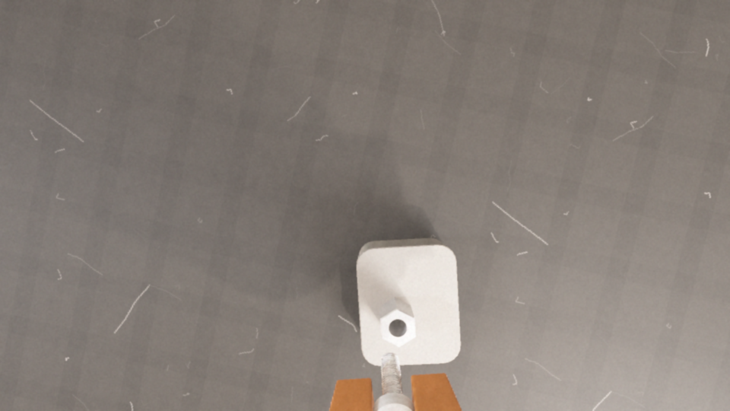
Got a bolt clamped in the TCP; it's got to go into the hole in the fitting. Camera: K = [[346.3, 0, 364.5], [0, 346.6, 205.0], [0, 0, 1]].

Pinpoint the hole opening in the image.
(397, 328)
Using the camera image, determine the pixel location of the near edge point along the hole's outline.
(396, 318)
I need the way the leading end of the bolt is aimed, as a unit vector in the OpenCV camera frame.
[0.02, -0.23, 0.97]
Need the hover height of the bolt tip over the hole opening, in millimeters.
8.1 mm
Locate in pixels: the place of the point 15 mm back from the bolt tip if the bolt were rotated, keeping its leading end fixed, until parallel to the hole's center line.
(392, 384)
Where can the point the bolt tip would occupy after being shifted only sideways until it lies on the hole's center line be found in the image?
(399, 337)
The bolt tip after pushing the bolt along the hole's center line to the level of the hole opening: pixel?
(389, 348)
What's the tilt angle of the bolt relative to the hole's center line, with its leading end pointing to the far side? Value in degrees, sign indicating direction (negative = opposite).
-11.3
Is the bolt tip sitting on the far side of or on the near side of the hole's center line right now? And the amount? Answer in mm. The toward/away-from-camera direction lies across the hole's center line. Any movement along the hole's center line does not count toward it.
far side, 6.9 mm
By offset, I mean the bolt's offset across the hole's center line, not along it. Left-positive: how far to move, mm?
-4.0 mm
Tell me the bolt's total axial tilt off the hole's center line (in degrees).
11.4 degrees
